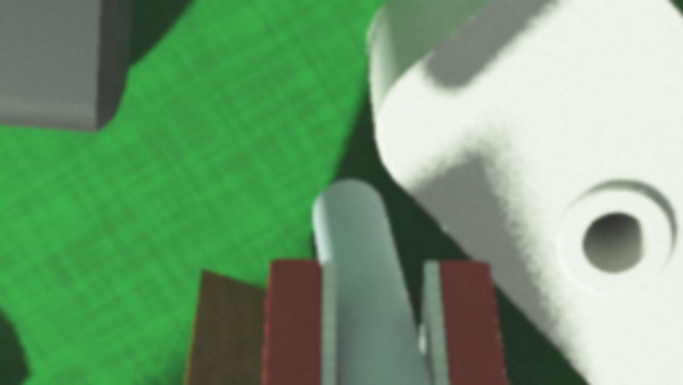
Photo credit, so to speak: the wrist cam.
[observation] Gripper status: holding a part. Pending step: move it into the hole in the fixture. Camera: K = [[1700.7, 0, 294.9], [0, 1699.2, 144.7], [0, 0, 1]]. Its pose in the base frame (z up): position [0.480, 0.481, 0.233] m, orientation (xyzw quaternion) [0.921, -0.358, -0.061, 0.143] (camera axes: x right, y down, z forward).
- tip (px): (348, 213)
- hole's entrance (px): (615, 242)
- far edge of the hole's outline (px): (622, 273)
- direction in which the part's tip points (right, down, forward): [-0.05, -0.34, 0.94]
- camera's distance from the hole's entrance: 20.8 cm
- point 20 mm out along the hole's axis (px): (646, 309)
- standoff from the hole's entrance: 13 mm
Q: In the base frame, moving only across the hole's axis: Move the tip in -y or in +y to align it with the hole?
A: -y
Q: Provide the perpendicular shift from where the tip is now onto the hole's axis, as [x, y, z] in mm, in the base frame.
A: [18.0, -28.2, 0.0]
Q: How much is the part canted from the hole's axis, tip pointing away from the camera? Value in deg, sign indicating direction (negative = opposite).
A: -3
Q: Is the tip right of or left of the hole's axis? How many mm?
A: left, 29 mm
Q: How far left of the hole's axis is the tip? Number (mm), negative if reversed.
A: 29
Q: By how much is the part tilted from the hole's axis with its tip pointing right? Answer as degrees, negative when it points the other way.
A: -3
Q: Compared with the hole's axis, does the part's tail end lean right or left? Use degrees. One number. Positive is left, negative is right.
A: -3
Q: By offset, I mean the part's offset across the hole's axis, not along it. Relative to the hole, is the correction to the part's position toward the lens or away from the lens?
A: Away from the lens
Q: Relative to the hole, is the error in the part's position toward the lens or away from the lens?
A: Toward the lens
